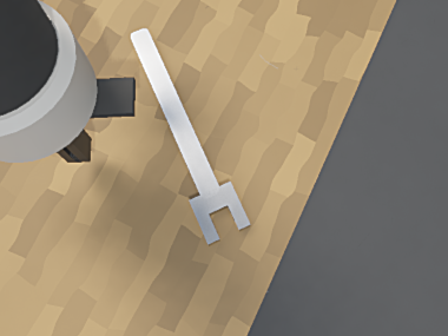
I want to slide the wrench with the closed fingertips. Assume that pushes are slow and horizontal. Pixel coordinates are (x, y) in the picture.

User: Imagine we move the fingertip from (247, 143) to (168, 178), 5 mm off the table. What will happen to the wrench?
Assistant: It slides, and turns clockwise by about 25° (seen from above).
